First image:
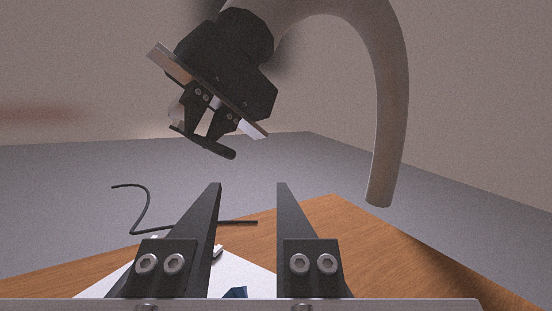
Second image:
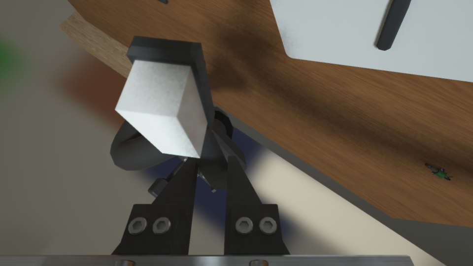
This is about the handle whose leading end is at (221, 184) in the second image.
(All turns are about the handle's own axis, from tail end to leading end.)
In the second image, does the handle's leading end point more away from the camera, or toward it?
away
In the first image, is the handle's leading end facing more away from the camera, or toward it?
toward
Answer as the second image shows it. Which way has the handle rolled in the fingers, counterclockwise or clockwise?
clockwise
